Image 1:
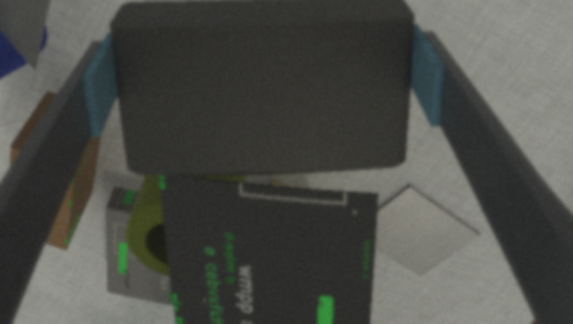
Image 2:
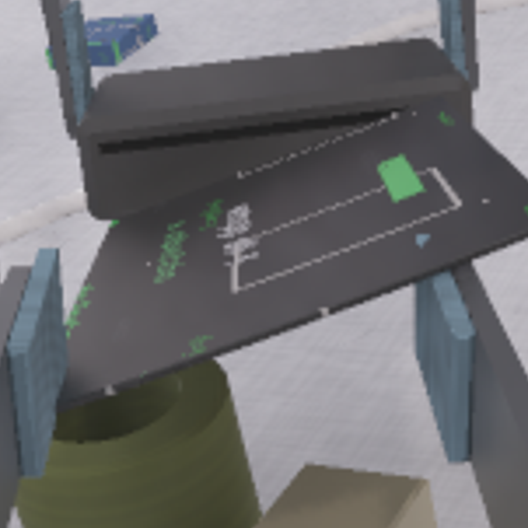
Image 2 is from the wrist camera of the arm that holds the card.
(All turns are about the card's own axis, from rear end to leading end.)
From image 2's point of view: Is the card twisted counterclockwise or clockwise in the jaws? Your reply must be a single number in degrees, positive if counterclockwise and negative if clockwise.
+19

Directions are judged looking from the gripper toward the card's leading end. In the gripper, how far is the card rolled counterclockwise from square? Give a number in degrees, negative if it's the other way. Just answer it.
+19

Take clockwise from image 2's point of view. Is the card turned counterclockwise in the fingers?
Yes

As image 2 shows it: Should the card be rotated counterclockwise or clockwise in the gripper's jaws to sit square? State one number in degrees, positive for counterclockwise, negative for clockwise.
-19
